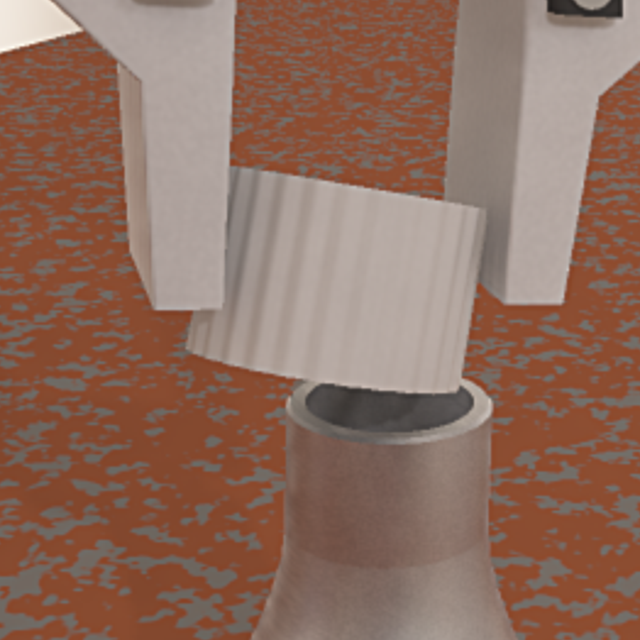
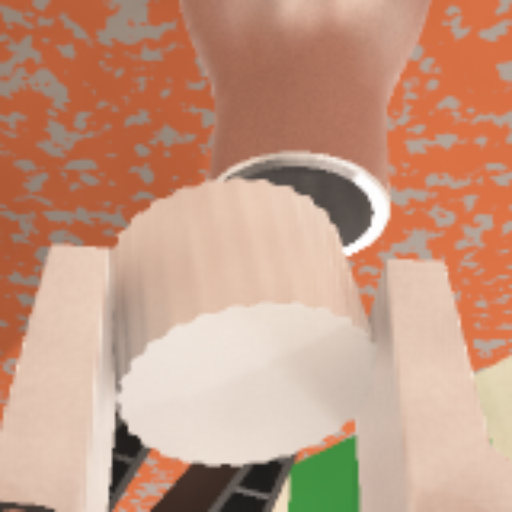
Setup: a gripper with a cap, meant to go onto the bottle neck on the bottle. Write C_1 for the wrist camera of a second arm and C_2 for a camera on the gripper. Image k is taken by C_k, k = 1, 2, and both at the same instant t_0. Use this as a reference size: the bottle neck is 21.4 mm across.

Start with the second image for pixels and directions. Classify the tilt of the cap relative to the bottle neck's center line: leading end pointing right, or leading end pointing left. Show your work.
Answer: Leading end at x=224, y=268
10 mm back along its center line: x=238, y=333
If it were straight, that would be at x=218, y=344
The difference has a component of 19.7 px right
At about 9.26 px/mm, that's 19.7 / 9.26 = 2.1 mm
Its rear end leans asin(2.1 / 10) = 12° that way, so its leading end points left
Answer: left
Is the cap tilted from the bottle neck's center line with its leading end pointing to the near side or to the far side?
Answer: far side
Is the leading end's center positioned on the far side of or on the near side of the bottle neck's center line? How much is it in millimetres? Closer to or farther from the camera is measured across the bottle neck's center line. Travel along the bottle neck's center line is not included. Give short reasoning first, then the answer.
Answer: The second image: leading end at x=224, y=268, bottle neck at x=297, y=214
The first image: leading end at x=324, y=367, bottle neck at x=390, y=400
Let g be the gap along the axis, d the offset away from the second image's camera, and s the offset to the right in the second image
s ≈ -8.0 mm
In the second image it looks 6.6 mm out along the axis: 0.8 g + 0.6 d + 0.03 s = 6.6
In the first image it looks 3.2 mm out along the axis: 0.93 g - 0.35 d + 0.1 s = 3.2
Solving: g = 5.7 mm, d = 3.8 mm
Answer: 3.8 mm to the far side
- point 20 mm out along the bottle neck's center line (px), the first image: x=394, y=215
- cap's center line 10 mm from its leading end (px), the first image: x=341, y=268
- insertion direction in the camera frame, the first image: [-0.05, 0.97, 0.22]
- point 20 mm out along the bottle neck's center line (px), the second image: x=292, y=367
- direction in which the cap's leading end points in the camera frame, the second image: [-0.17, -0.52, 0.84]
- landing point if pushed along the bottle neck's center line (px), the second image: x=228, y=228
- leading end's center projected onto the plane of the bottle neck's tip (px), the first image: x=323, y=421
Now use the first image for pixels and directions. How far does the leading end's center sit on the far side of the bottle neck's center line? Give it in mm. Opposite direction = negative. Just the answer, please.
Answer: -5.7
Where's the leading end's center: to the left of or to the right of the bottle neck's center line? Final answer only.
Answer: left
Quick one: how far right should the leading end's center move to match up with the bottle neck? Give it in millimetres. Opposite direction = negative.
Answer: 6.7
